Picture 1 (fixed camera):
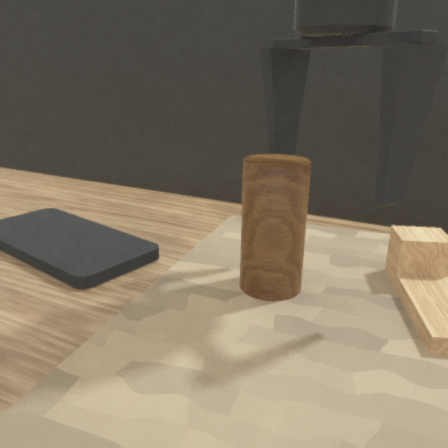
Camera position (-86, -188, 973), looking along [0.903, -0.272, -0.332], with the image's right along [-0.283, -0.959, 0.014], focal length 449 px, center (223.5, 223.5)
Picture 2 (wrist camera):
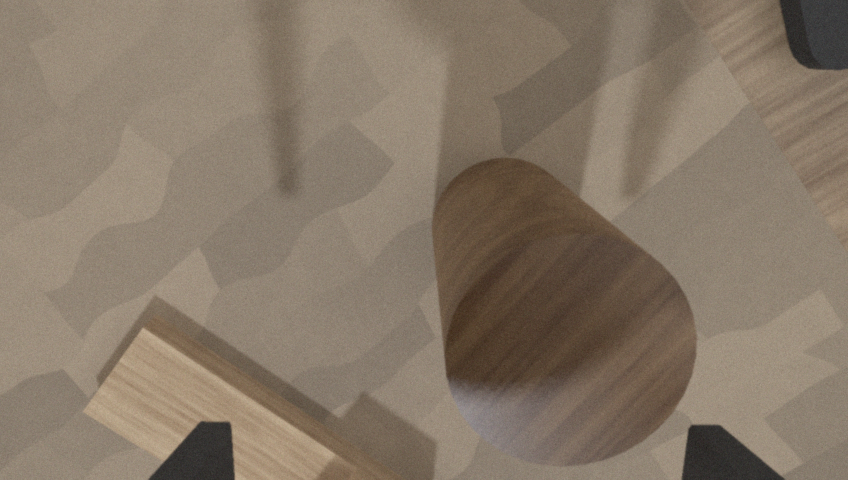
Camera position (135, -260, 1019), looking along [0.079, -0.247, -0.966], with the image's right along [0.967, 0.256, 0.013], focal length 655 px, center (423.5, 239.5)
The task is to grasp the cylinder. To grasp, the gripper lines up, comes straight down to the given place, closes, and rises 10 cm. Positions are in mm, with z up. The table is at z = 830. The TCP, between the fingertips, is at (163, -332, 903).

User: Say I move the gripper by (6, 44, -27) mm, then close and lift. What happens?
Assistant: It's held firmly, and lifts cleanly.
